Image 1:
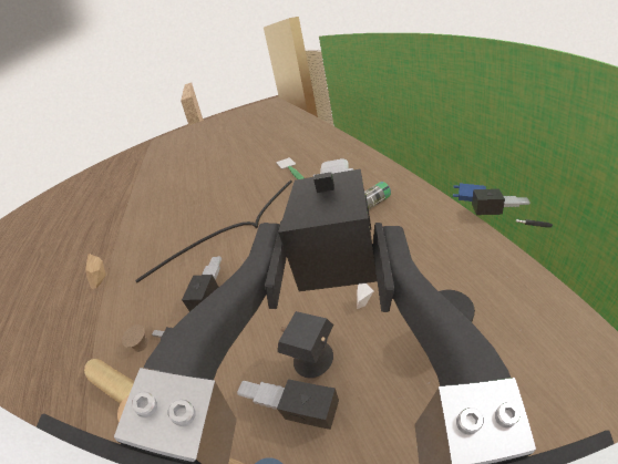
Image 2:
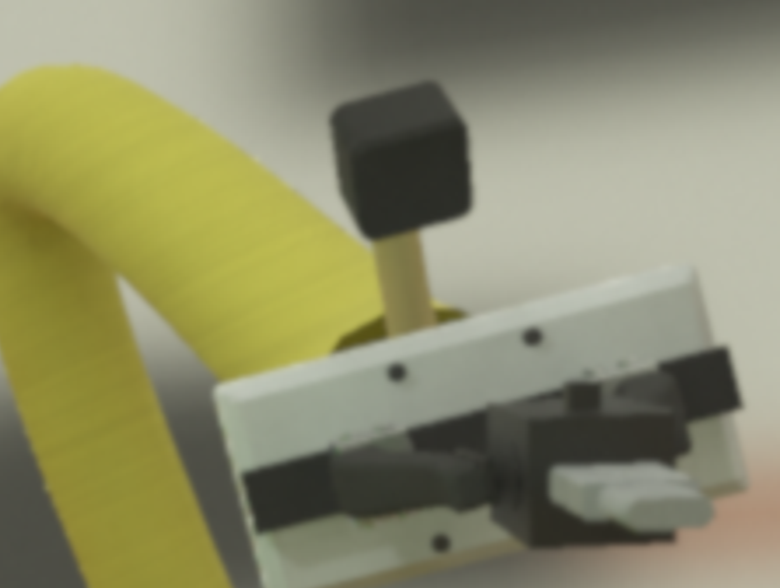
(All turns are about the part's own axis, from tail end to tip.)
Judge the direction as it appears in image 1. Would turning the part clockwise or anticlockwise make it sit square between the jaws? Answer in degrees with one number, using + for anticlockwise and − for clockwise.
-12

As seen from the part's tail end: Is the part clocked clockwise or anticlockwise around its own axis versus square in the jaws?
anticlockwise

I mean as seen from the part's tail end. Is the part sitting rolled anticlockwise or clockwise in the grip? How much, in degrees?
12 degrees anticlockwise

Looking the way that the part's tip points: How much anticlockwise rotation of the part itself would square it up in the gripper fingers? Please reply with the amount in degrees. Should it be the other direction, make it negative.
-12
